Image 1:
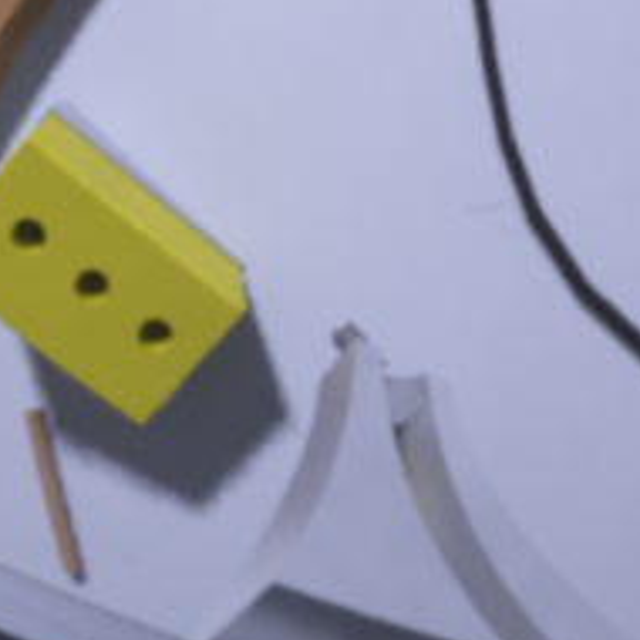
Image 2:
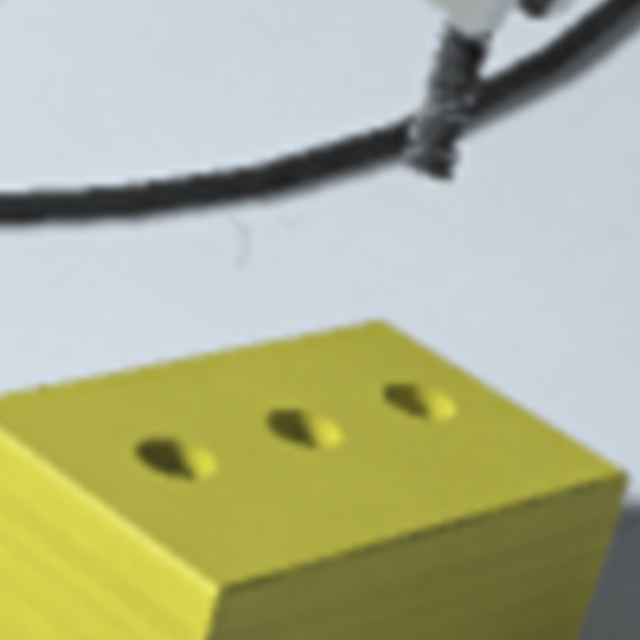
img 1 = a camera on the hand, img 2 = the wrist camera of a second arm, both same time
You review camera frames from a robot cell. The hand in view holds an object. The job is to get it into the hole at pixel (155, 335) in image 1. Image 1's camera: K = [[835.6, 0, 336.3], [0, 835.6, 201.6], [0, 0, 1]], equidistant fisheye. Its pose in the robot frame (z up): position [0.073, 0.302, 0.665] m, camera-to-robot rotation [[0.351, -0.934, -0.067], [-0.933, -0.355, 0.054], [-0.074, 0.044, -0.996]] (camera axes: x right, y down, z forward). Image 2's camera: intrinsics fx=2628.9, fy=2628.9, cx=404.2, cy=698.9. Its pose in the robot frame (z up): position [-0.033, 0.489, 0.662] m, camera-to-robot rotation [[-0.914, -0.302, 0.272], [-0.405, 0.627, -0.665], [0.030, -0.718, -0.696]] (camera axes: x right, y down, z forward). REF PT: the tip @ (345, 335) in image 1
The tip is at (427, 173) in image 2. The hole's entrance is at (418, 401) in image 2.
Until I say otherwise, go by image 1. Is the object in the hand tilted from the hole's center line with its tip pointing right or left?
Left
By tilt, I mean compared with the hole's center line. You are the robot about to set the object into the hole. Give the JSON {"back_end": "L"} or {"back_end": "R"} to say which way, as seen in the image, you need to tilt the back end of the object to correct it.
{"back_end": "L"}
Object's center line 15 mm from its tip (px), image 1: (376, 376)
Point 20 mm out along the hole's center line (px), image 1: (149, 387)
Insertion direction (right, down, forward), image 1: [-0.15, -0.24, 0.96]
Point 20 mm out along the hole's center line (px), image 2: (482, 173)
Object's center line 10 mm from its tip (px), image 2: (458, 65)
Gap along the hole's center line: 7.9 mm
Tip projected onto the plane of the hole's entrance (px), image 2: (406, 253)
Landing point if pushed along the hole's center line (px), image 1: (337, 317)
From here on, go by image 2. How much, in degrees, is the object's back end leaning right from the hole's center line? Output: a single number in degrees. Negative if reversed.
+1
